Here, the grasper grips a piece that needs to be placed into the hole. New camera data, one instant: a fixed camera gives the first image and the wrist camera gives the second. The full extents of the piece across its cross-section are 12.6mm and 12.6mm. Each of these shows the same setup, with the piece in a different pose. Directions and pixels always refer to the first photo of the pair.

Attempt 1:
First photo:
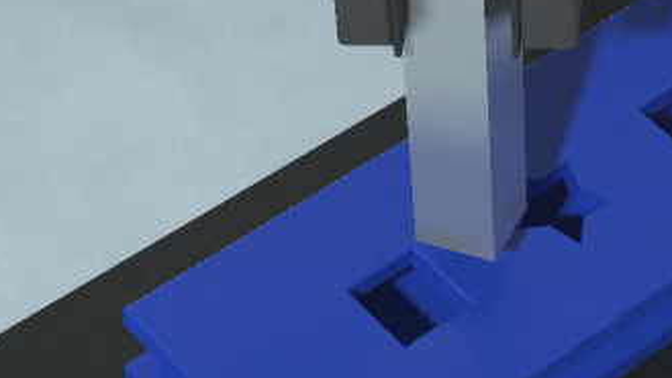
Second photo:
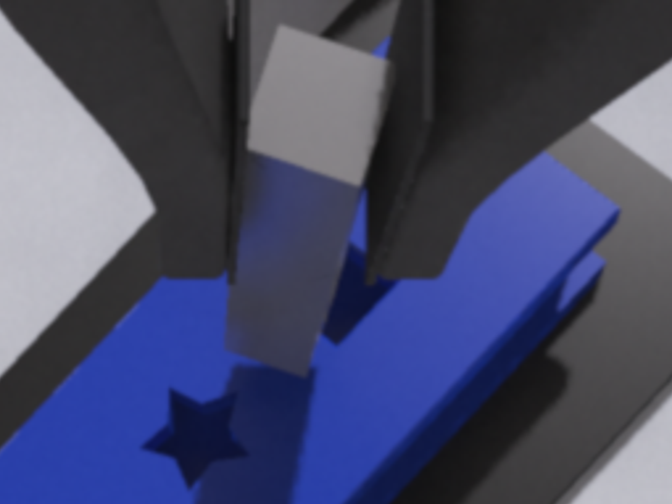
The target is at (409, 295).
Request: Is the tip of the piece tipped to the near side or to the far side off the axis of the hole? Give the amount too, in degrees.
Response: near side, 8 degrees

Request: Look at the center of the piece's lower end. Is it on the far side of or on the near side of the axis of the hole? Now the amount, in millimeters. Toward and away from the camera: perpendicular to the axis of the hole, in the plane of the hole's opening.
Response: far side, 9.2 mm

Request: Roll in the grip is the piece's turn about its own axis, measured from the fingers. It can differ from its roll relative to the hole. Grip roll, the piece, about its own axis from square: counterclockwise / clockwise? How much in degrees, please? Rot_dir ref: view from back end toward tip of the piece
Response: clockwise, 19 degrees

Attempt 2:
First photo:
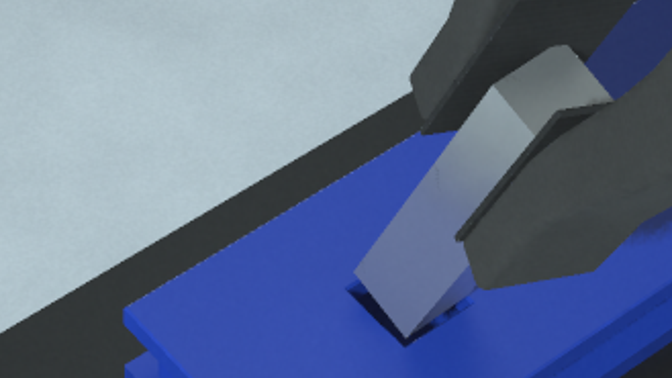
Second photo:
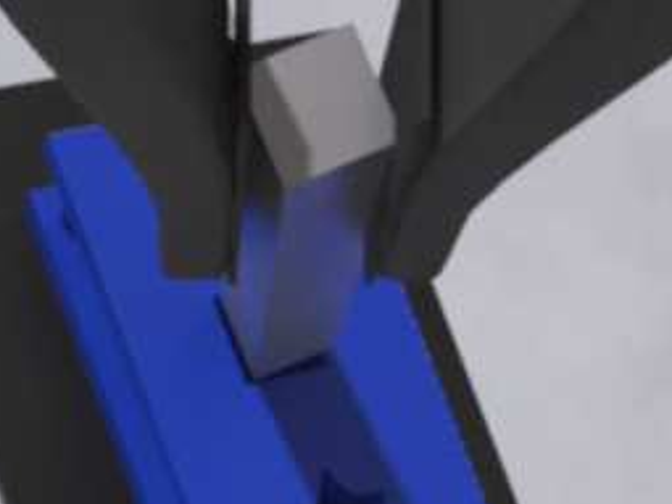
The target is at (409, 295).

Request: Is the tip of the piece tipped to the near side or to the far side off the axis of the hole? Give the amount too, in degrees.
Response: far side, 13 degrees

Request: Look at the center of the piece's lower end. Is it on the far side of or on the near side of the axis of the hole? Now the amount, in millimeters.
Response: near side, 0.1 mm

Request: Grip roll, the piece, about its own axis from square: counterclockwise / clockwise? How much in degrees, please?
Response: counterclockwise, 23 degrees

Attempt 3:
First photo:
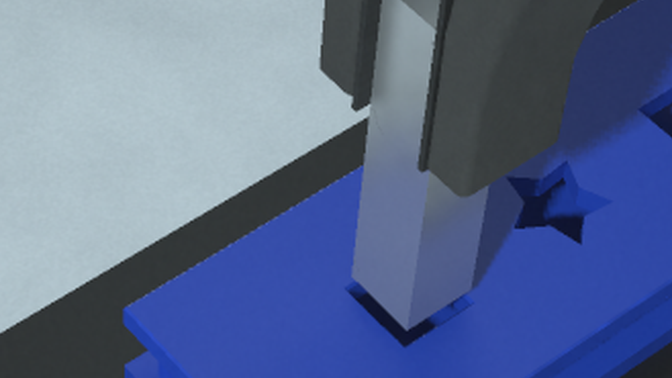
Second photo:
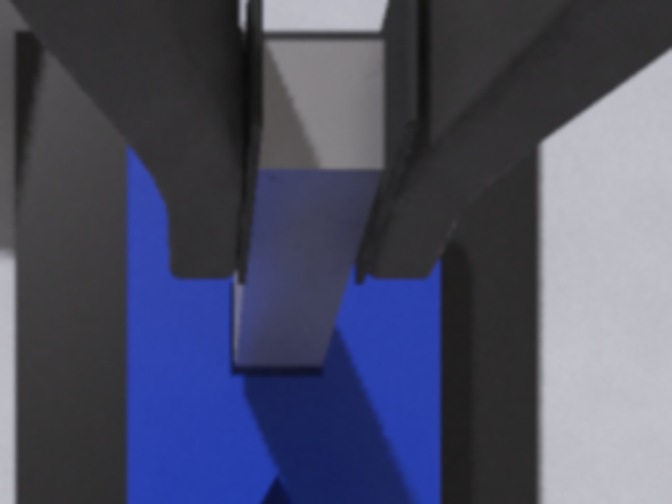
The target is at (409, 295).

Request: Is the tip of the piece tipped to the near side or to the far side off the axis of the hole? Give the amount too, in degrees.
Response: 0 degrees

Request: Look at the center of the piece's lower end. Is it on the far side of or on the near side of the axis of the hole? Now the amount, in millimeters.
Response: 0.0 mm

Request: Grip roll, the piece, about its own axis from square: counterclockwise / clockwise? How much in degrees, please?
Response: 0 degrees
